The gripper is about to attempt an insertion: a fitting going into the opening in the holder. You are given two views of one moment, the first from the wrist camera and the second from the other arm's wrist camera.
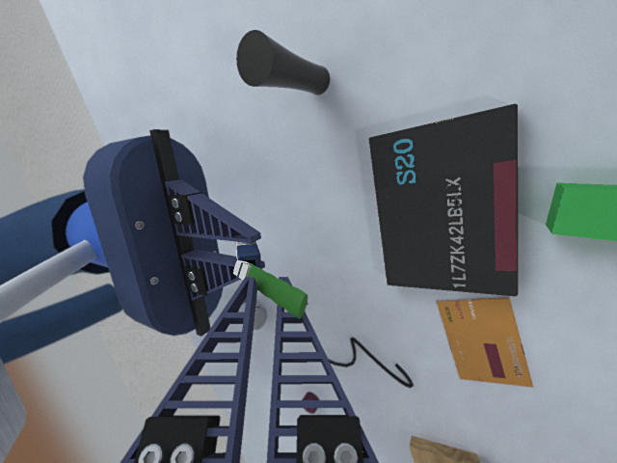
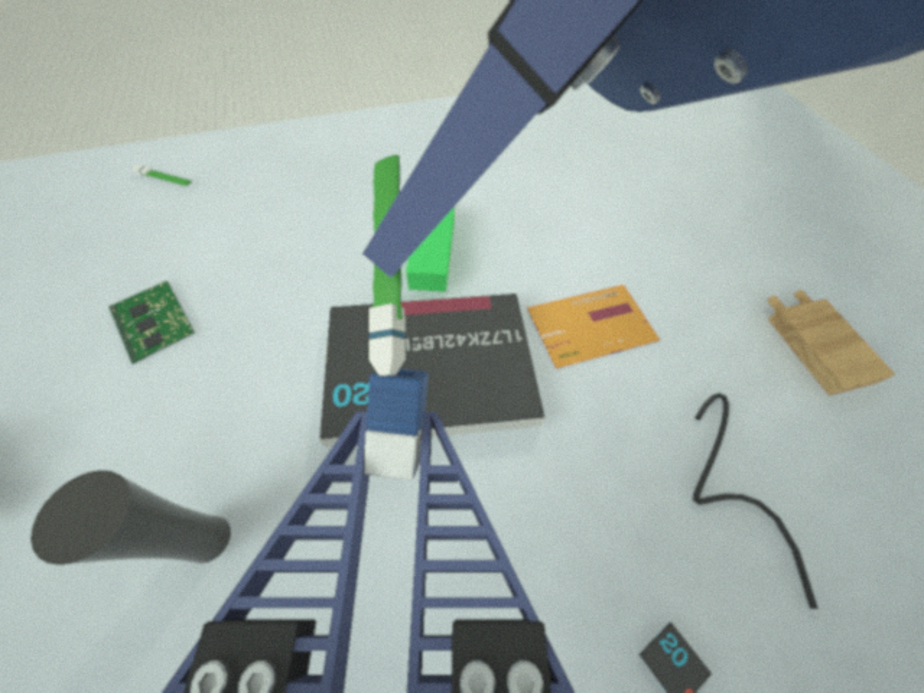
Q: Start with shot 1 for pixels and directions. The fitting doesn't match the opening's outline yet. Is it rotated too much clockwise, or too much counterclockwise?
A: It's rotated too much clockwise.

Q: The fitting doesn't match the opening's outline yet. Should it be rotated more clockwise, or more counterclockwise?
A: It should be rotated more counterclockwise.

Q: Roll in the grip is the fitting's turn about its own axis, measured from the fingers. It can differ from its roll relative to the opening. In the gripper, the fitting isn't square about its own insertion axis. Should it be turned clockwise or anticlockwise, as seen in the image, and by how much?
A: anticlockwise, 22°

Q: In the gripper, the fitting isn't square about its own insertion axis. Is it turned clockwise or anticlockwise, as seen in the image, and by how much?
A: clockwise, 22°

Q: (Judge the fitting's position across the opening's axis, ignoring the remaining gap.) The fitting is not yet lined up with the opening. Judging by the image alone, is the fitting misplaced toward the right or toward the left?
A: Toward the left

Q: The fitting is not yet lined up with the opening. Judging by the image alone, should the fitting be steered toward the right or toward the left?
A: Toward the right

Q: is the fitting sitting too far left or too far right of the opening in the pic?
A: too far left

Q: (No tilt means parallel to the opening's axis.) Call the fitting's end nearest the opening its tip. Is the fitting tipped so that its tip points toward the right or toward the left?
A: Its tip points toward the left.

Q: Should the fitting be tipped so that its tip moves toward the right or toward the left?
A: Its tip should move toward the right.

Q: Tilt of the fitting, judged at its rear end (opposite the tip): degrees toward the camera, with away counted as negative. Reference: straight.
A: 7°

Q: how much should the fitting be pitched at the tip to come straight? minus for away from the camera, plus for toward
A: +7°

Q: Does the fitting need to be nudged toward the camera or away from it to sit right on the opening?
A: Away from it

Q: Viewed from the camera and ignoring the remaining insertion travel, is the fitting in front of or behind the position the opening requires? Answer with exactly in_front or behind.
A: in_front

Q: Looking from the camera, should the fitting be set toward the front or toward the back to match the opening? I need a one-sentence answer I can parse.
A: It should be set toward the back.
